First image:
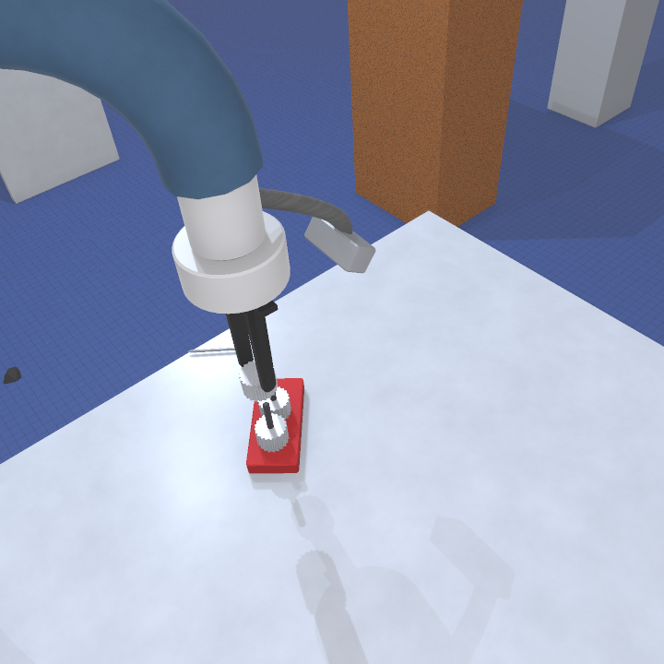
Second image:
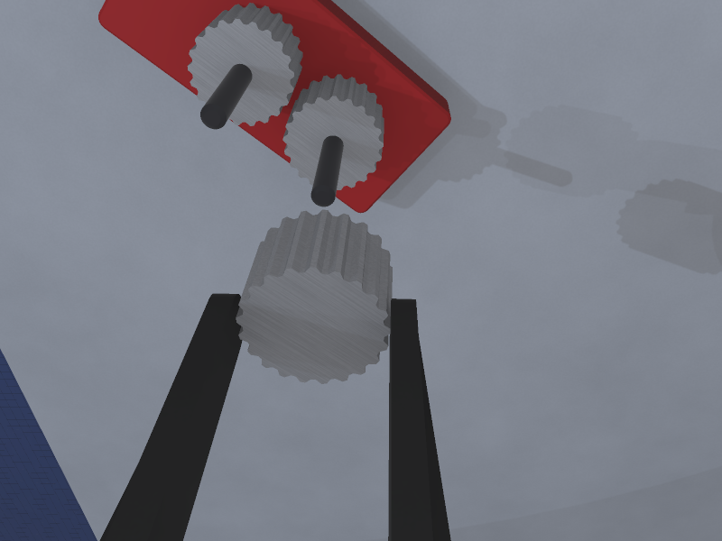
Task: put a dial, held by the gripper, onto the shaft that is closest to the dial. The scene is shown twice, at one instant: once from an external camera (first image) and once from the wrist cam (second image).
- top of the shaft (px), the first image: [265, 403]
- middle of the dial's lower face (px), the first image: [260, 388]
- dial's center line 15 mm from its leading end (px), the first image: [257, 377]
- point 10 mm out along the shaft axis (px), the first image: [264, 397]
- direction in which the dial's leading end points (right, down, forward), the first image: [0.09, 0.69, 0.71]
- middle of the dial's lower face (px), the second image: [324, 268]
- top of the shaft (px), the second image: [322, 198]
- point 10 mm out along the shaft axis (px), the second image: [319, 216]
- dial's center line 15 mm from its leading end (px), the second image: [316, 309]
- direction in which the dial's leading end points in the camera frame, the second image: [0.06, -0.59, 0.80]
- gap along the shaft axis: 28.8 mm
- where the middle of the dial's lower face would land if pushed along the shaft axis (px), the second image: [334, 208]
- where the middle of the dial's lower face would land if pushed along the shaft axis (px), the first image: [264, 407]
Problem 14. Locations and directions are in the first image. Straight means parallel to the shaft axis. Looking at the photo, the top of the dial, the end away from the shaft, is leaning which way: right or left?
left
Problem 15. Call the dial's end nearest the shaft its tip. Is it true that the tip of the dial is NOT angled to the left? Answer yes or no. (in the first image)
yes
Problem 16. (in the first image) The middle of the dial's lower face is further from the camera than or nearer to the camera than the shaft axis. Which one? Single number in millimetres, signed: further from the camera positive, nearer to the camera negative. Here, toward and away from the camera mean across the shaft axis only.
-4.0
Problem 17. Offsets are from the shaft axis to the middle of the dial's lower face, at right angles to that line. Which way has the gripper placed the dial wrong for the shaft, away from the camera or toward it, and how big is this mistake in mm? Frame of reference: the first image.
Toward the camera, 4.0 mm.
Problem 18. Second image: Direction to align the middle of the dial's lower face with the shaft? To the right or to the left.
left
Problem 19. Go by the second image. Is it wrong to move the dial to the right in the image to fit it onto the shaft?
Yes
